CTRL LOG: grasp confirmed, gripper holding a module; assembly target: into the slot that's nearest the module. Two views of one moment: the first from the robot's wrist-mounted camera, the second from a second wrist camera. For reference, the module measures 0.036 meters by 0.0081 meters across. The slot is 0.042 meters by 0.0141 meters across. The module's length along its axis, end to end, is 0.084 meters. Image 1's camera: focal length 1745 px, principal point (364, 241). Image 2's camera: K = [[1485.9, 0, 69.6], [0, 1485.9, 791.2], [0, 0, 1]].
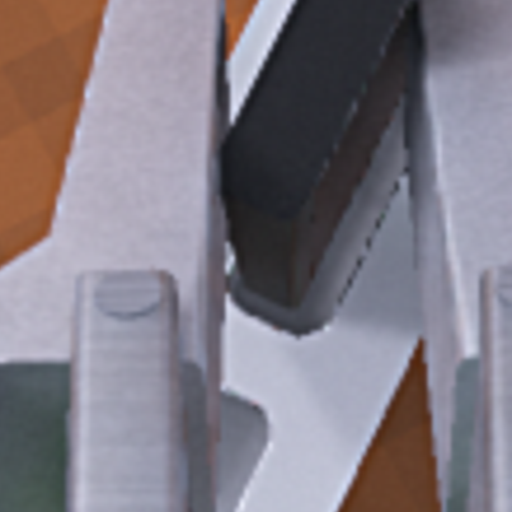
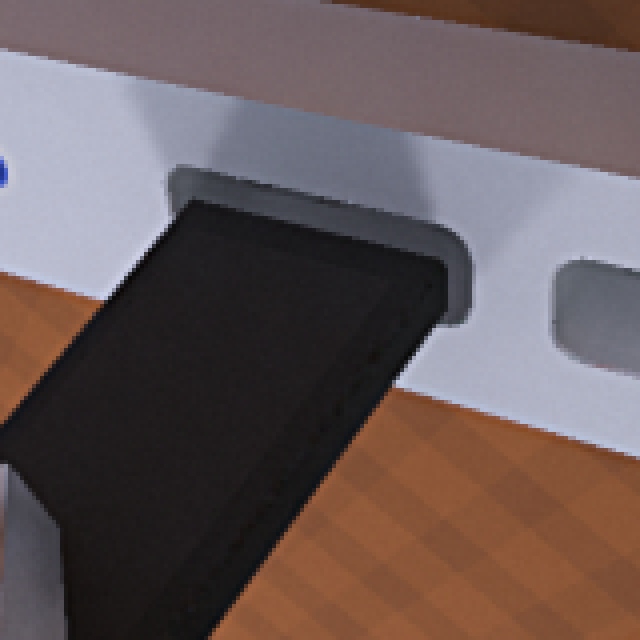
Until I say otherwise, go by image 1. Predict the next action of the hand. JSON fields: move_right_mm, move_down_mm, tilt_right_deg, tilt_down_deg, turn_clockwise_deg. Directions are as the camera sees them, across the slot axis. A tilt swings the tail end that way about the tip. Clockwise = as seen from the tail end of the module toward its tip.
{"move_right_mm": 1.2, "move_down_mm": 0.3, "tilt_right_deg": 0, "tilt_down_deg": 0, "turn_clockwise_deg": 0}

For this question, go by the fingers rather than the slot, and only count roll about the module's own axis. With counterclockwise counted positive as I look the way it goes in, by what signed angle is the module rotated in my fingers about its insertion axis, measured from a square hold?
-27°

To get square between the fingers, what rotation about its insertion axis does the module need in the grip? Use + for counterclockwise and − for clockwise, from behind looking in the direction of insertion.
27°
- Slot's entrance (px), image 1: (338, 179)
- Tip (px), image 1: (328, 176)
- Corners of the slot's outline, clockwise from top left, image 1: (359, 15), (456, 61), (316, 347), (217, 299)
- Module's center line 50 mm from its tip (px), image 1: (336, 97)
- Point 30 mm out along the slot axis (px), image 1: (344, 136)
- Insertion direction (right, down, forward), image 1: [-0.04, 0.13, 0.99]
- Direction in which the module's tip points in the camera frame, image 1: [-0.04, 0.13, 0.99]
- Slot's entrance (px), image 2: (312, 244)
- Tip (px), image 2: (314, 254)
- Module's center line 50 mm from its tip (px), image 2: (87, 543)
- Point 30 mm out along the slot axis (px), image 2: (180, 412)
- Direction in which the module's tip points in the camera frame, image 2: [0.56, -0.76, 0.32]
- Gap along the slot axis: 0 mm
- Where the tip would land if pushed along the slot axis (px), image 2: (314, 253)
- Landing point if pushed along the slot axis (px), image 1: (328, 176)
